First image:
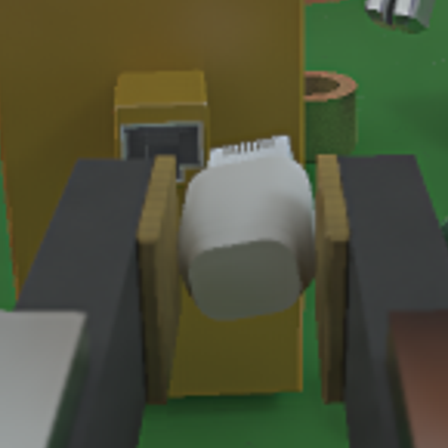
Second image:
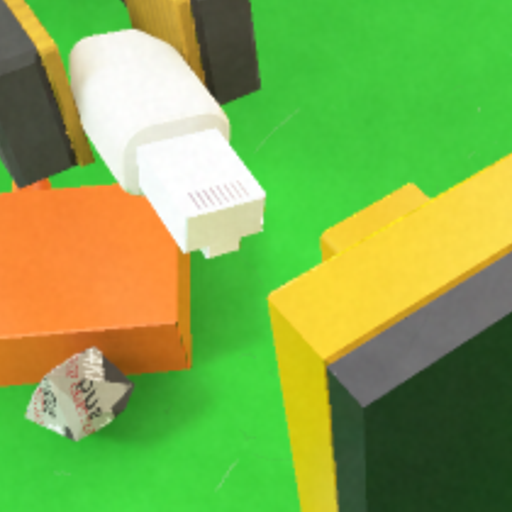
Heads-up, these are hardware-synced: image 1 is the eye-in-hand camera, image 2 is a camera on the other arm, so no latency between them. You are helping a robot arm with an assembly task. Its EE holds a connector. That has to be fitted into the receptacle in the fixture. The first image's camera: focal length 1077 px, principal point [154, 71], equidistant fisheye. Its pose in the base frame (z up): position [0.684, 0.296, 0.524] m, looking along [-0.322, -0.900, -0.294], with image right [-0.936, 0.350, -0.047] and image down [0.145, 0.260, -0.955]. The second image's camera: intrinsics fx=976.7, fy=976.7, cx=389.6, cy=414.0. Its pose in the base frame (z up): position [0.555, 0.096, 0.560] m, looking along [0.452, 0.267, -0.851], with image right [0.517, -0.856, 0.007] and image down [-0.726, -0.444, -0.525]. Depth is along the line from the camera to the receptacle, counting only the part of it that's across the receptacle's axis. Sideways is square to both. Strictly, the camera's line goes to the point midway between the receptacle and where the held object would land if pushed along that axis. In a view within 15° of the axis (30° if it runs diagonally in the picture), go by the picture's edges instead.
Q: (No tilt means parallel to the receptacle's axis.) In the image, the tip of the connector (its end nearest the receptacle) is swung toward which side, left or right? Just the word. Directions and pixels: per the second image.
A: left
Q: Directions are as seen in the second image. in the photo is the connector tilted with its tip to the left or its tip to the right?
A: left
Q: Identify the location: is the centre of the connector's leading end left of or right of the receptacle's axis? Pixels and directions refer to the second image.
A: Left
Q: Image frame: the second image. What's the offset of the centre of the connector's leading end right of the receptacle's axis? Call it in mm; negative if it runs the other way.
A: -12
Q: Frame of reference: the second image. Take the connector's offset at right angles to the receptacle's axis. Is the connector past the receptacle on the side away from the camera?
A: No
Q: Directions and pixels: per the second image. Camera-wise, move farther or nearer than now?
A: Farther
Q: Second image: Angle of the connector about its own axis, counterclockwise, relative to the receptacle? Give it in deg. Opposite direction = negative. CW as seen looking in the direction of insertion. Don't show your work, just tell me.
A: 11.1
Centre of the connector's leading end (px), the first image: [253, 162]
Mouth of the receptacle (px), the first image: [162, 146]
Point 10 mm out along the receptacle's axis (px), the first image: [162, 170]
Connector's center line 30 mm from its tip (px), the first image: [247, 251]
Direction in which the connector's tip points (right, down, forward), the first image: [0.11, -0.29, 0.95]
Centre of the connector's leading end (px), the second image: [225, 224]
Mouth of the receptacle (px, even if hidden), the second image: [367, 243]
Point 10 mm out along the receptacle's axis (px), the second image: [323, 200]
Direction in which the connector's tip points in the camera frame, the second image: [0.53, 0.73, -0.44]
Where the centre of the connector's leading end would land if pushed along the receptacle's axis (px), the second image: [280, 284]
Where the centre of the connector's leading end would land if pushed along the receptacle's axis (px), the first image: [247, 132]
